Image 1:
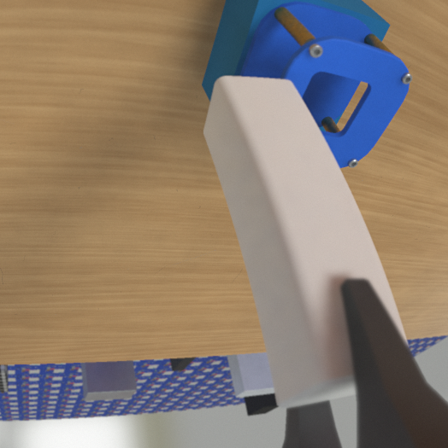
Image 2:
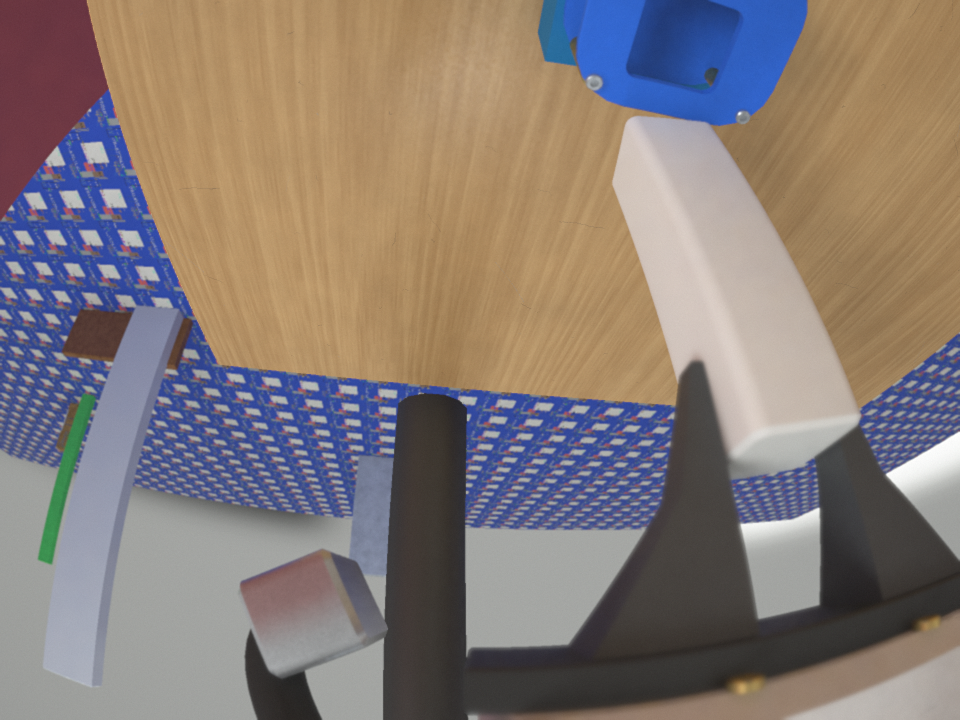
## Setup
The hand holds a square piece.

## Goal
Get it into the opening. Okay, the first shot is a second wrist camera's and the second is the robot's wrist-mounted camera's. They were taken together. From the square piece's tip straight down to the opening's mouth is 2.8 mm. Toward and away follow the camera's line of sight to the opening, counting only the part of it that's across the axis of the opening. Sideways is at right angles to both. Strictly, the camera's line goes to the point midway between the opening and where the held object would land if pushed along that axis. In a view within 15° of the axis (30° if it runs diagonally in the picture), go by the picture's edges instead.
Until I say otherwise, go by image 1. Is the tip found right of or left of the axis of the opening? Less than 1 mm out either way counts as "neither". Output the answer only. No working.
Left

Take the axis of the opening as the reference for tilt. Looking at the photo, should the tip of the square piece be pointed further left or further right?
It should be pointed further left.

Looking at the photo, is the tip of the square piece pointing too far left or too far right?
It's pointing too far right.

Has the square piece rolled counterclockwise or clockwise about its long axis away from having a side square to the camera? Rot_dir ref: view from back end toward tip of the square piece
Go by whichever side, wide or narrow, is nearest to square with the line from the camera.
Clockwise

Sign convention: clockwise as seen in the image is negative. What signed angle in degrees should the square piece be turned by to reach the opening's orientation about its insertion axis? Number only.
-5.9

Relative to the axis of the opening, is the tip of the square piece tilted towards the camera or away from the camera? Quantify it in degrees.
Towards, 2.7 deg

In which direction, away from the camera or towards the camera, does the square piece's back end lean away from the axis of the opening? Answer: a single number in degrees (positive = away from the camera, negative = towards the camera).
2.7
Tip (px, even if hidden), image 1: x=246, y=107
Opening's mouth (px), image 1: x=330, y=106
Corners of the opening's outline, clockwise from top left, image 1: x=315, y=69, x=374, y=85, x=342, y=138, x=286, y=129
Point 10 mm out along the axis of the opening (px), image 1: x=345, y=127
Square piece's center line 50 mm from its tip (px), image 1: x=309, y=263
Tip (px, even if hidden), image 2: x=660, y=154
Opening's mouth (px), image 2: x=685, y=43
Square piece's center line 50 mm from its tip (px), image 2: x=734, y=314
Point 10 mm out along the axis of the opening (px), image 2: x=699, y=61
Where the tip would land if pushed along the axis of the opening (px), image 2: x=657, y=148
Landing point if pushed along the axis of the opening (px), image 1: x=243, y=101
